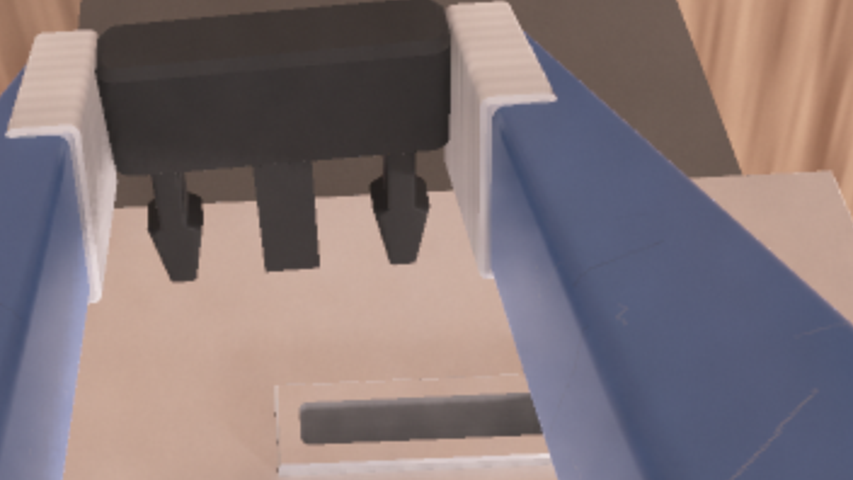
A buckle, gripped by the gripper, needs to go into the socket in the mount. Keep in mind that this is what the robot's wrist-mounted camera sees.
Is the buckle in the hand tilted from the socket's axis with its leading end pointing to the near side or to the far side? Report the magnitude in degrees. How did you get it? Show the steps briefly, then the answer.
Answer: Leading end at [291, 254]
30 mm back along its center line: [271, 53]
If it were straight, that would be at [281, 61]
The difference has a component of 8.5 px to the far side
At about 6.86 px/mm, that's 8.5 / 6.86 = 1.2 mm
Its back end leans asin(1.2 / 30) = 2° that way, so its leading end points to the near side
Answer: near side, 2°
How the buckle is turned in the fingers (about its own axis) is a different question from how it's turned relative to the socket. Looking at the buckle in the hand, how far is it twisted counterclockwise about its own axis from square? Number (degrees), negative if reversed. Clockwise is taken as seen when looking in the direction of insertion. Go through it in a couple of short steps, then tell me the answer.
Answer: Across its leading end, its midline runs from [170, 263] to [414, 244]
Square in the fingers, that would run from [170, 263] to [414, 244]
So it's rolled about 0°
Answer: 0
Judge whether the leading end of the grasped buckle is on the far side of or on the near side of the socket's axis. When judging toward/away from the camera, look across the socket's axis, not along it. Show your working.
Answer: Leading end at [291, 254], socket at [424, 418]
Gap along the axis ≈ 29.8 mm
Pushed straight in, it lands at [299, 400]
Its miss has a component of 14.0 px to the far side
Scale that way ≈ 6.73 px/mm
Offset = 14.0 / 6.73 = 2.1 mm
Answer: far side
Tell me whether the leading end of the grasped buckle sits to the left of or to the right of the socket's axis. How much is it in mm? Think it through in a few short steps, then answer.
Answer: Leading end at [291, 254], socket at [424, 418]
Gap along the axis ≈ 29.8 mm
Pushed straight in, it lands at [299, 400]
Its miss has a component of 125.0 px left
Scale that way ≈ 7.87 px/mm
Offset = 125.0 / 7.87 = 15.9 mm
Answer: left, 15.9 mm
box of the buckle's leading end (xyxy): [170, 225, 417, 282]
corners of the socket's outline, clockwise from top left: [298, 402], [545, 391], [554, 434], [301, 445]
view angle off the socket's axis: 33°
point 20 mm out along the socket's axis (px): [429, 323]
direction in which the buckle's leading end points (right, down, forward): [0.11, 0.74, 0.66]
